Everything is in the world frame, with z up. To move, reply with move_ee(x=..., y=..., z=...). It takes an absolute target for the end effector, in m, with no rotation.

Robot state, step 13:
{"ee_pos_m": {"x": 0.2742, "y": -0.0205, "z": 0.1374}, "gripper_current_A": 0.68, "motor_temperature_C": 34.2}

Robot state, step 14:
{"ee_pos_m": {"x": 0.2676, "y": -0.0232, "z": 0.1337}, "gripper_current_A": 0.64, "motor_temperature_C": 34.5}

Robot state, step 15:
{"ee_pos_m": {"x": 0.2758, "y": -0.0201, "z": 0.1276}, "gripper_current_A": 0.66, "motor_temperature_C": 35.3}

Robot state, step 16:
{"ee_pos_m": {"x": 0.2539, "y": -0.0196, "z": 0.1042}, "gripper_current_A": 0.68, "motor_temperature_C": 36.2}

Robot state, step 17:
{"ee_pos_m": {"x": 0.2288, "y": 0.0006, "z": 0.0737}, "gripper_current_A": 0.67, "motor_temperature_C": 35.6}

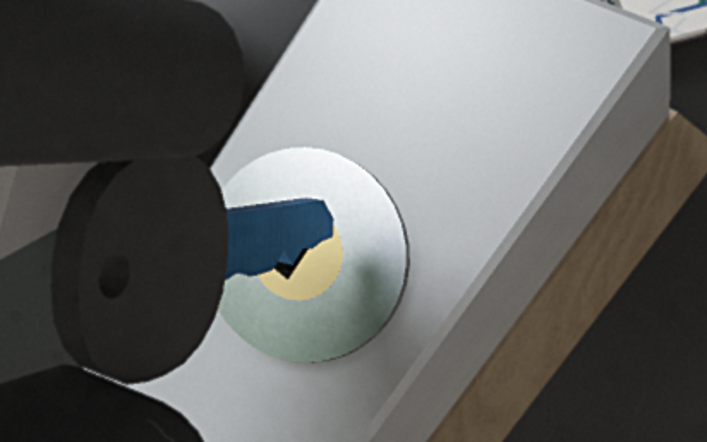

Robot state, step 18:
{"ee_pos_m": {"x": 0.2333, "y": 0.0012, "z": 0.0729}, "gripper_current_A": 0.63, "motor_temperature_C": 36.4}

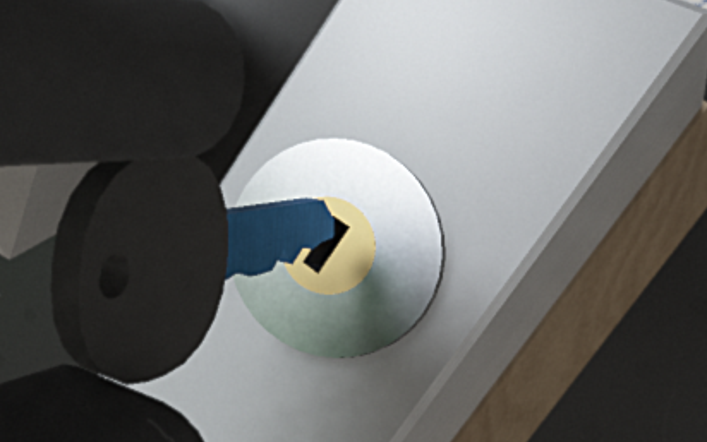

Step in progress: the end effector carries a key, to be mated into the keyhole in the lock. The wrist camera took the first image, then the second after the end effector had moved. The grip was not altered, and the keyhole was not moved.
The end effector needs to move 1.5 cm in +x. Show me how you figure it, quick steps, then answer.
Now at {"x": 0.2333, "y": 0.0012, "z": 0.0729}
Move by {"x": 0.0150, "y": 0.0000, "z": 0.0000}
x: 0.2333 + 0.0150 = 0.2483
y: 0.0012 + 0.0000 = 0.0012
z: 0.0729 + 0.0000 = 0.0729
=> move_ee(x=0.2483, y=0.0012, z=0.0729)
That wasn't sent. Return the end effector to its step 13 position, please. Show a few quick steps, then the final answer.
Now at {"x": 0.2333, "y": 0.0012, "z": 0.0729}
Move by {"x": 0.0409, "y": -0.0217, "z": 0.0645}
x: 0.2333 + 0.0409 = 0.2742
y: 0.0012 - 0.0217 = -0.0205
z: 0.0729 + 0.0645 = 0.1374
=> move_ee(x=0.2742, y=-0.0205, z=0.1374)
